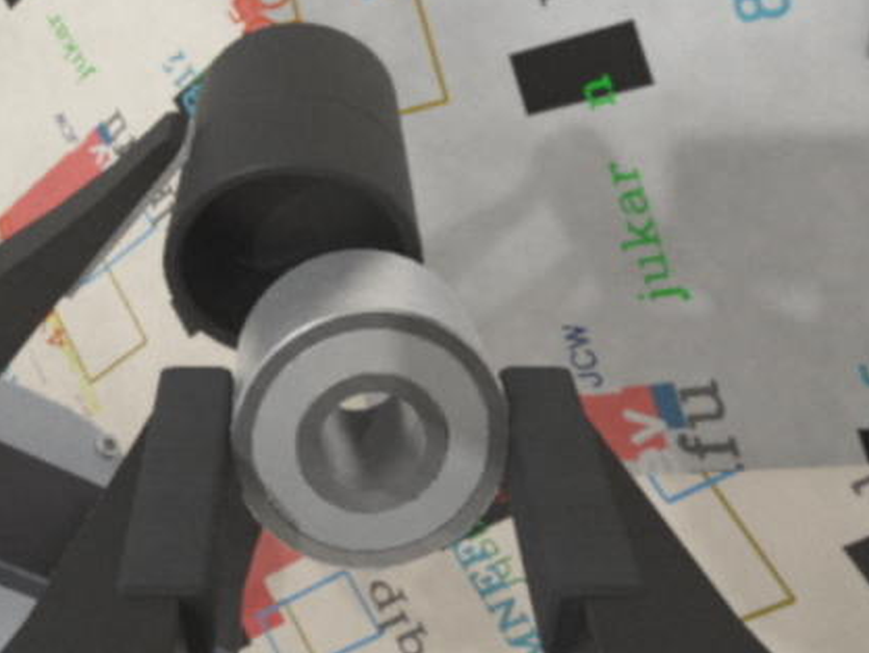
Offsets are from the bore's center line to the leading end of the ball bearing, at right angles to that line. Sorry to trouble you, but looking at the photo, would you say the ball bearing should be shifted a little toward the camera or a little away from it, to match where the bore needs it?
toward
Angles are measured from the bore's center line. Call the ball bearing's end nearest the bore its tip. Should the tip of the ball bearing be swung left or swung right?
It should be swung right.
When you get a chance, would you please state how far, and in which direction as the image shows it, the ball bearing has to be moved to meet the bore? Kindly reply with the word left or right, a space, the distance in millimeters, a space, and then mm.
left 7.0 mm
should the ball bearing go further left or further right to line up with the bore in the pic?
further left
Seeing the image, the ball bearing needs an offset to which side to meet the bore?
The left
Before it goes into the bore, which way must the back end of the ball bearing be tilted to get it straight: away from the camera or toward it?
The back end must be tilted 18.9° away from the camera.
